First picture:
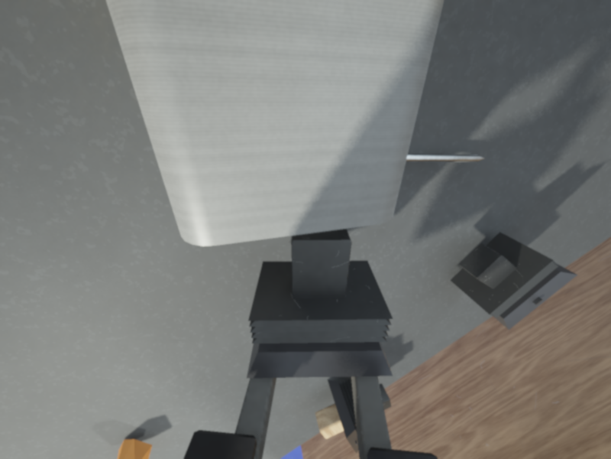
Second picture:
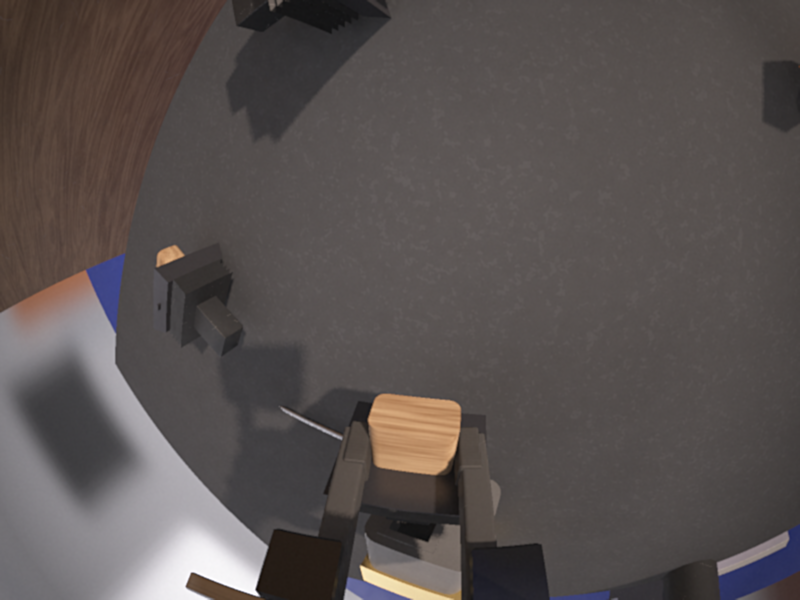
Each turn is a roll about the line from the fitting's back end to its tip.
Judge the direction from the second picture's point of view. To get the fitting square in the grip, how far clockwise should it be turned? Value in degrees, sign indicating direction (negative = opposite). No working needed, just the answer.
-5.4
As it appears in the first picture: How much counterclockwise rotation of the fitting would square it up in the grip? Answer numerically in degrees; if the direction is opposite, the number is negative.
-5.4
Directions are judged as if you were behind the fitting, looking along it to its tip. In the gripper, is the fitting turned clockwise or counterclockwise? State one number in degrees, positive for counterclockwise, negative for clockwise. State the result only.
-5.4
